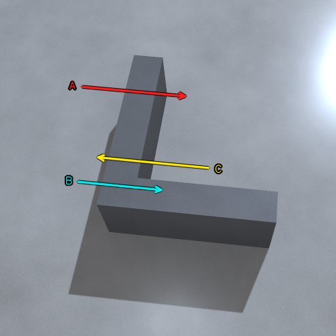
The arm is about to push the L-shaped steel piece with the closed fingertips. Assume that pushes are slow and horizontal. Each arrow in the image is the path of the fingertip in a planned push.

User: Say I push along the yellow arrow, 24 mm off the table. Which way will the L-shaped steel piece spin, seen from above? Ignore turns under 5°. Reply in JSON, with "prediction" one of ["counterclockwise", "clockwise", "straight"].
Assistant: {"prediction": "straight"}

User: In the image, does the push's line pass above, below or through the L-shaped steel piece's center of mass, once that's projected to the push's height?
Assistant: Through it

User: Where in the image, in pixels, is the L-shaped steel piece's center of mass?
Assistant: [164, 171]

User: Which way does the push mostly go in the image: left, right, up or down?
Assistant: left
